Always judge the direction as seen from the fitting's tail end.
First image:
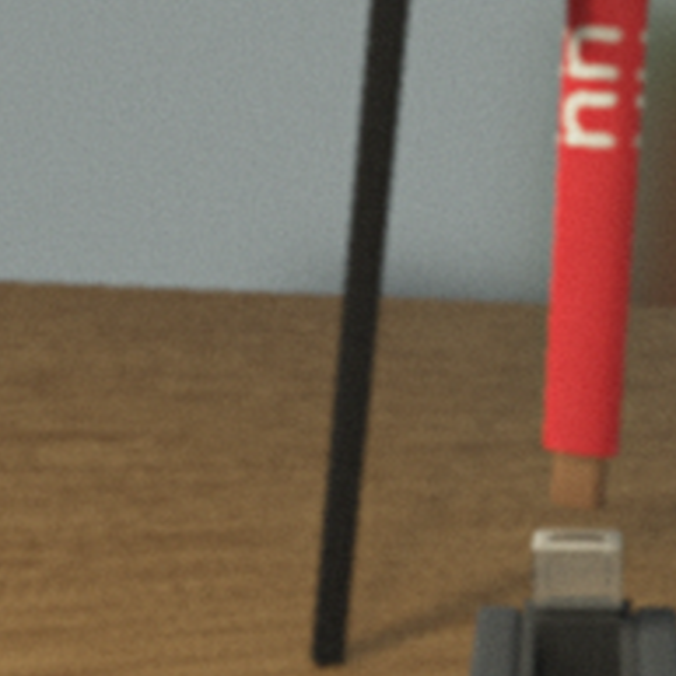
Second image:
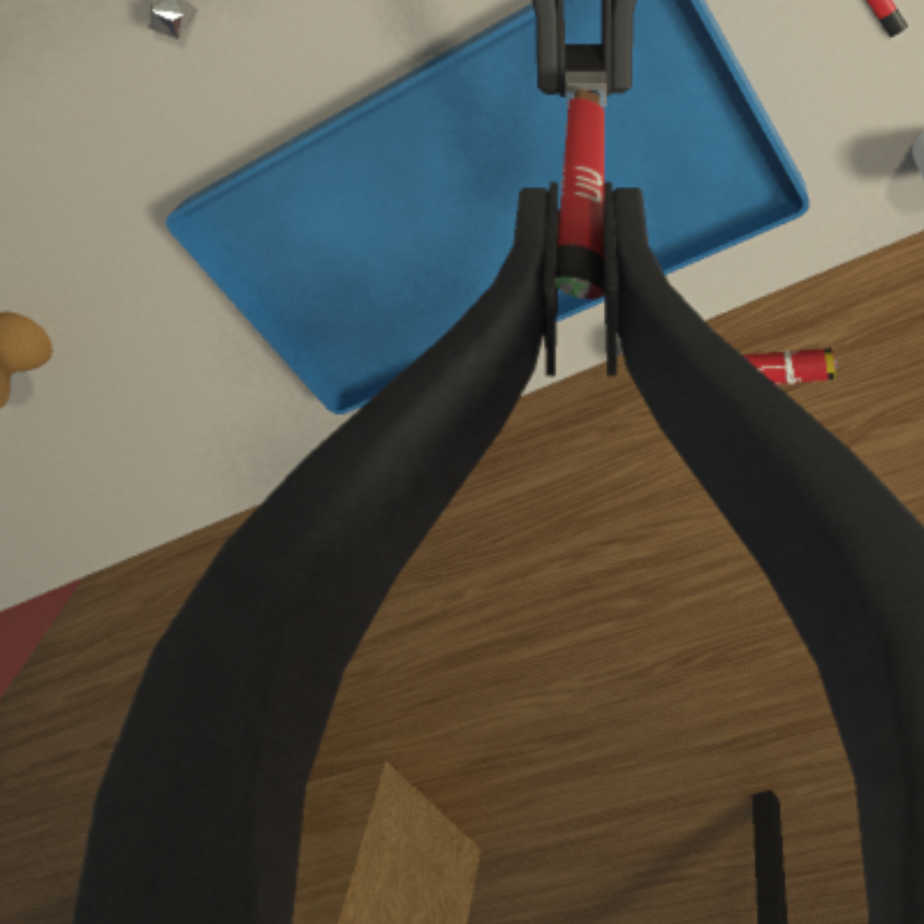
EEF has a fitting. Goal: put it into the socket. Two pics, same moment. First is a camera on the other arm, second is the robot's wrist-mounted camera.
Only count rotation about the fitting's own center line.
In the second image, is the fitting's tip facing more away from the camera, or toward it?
Away
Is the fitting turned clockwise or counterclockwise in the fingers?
Clockwise
